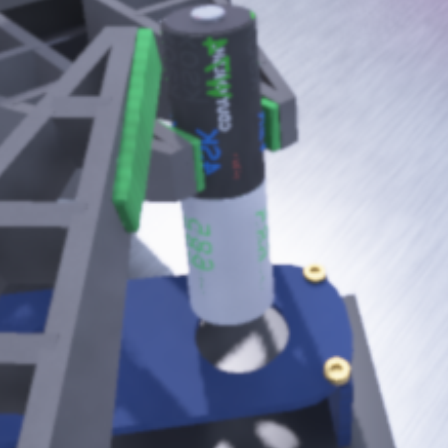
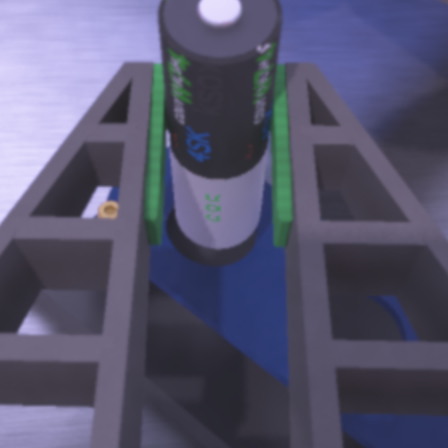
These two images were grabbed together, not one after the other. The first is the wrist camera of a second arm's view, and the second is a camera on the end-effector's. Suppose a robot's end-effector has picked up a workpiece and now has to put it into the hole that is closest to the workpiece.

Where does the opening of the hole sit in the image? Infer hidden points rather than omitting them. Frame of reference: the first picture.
(241, 330)
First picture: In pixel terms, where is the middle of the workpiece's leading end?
(232, 298)
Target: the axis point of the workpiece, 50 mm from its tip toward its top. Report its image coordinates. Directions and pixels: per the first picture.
(214, 90)
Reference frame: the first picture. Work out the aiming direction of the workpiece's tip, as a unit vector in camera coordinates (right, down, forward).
[0.04, 0.92, 0.40]
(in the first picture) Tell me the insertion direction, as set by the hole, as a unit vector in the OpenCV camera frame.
[0.01, 0.80, 0.59]
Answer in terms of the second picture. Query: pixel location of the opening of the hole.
(211, 226)
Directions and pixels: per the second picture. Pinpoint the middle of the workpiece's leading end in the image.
(217, 210)
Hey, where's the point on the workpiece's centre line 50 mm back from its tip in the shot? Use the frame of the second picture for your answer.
(219, 73)
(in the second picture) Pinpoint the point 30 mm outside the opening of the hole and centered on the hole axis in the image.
(232, 139)
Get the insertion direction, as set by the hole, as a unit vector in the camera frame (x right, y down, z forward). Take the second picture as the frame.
[-0.12, 0.68, 0.72]
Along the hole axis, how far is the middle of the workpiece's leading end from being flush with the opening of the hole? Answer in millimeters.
9 mm
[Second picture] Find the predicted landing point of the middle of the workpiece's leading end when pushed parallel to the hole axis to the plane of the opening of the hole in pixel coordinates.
(212, 234)
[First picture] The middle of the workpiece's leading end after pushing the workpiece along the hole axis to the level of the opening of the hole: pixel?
(234, 325)
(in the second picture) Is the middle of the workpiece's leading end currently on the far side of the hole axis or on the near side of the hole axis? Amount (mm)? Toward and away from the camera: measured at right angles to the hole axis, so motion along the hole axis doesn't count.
near side, 2 mm
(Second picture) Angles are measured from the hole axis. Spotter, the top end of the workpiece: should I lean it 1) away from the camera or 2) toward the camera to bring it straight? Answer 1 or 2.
1
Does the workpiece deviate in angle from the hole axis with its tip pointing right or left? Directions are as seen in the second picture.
right
